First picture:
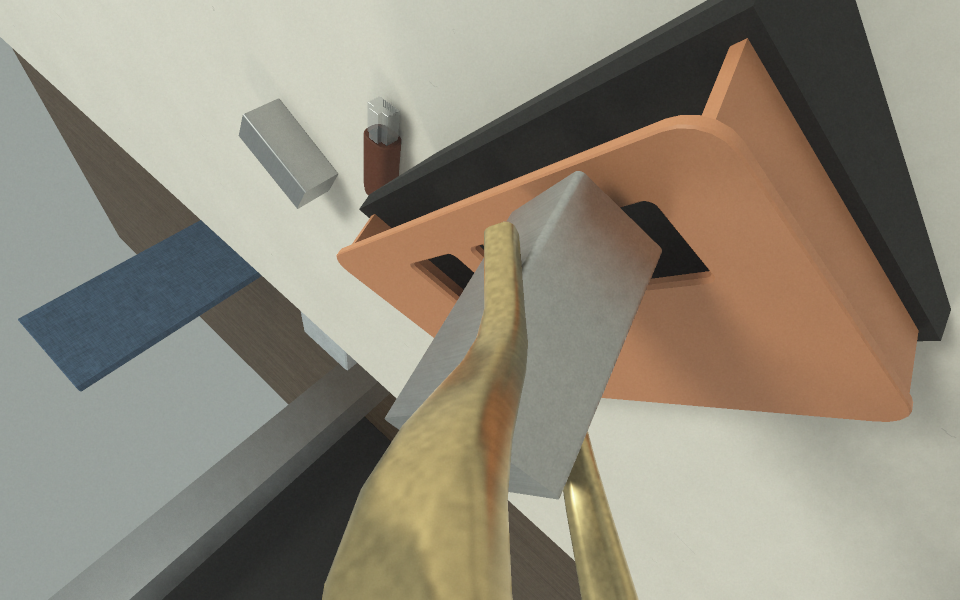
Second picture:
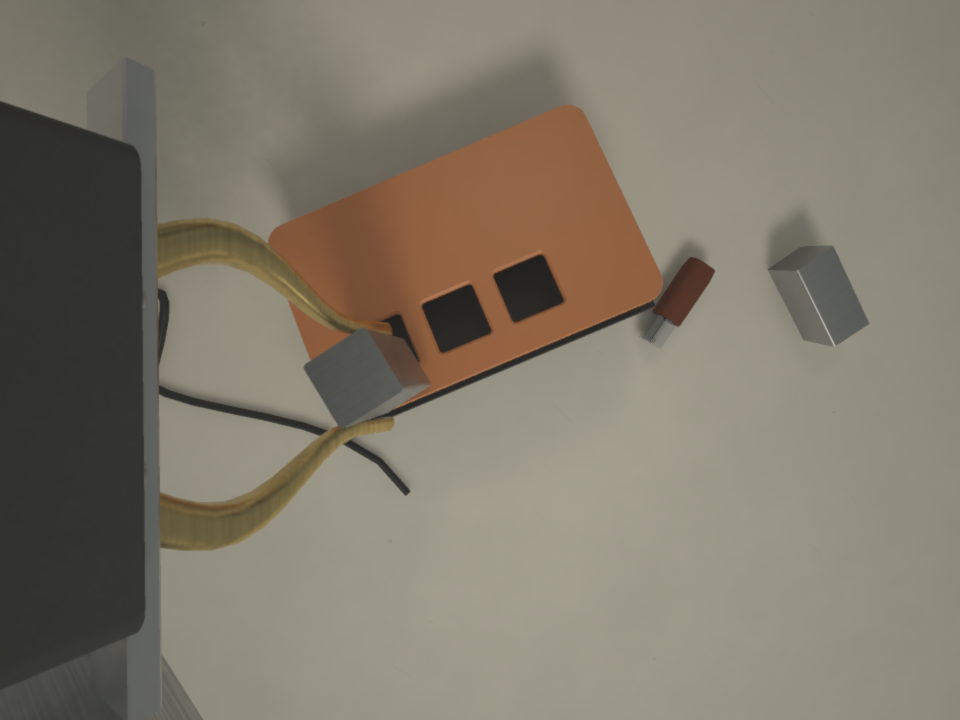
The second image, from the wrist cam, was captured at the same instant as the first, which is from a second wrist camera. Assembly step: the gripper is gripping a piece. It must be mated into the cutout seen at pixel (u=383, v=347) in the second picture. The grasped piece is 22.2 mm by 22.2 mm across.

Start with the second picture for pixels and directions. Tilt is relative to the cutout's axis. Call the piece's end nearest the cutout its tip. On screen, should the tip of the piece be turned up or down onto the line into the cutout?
down
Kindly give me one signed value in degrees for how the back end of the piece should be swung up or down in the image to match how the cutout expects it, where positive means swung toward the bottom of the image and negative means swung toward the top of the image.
-4°
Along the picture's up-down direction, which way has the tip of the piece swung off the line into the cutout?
Upward
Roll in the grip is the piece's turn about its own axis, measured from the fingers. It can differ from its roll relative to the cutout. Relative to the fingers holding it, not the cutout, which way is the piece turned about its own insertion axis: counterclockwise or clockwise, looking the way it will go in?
Counterclockwise
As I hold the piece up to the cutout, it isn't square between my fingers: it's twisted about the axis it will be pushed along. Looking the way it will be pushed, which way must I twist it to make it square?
Clockwise
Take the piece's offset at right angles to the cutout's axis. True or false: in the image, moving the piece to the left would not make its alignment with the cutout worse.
True
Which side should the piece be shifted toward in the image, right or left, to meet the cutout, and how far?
Left, 5.8 mm
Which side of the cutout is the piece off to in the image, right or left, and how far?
Right, 5.8 mm
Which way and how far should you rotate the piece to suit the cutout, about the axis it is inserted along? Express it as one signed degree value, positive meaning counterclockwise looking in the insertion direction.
-9°
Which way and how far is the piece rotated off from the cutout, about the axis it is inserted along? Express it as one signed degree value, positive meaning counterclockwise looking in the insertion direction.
+9°
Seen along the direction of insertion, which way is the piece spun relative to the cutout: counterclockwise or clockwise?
It's spun counterclockwise.
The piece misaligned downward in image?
Yes
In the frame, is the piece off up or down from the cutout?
down
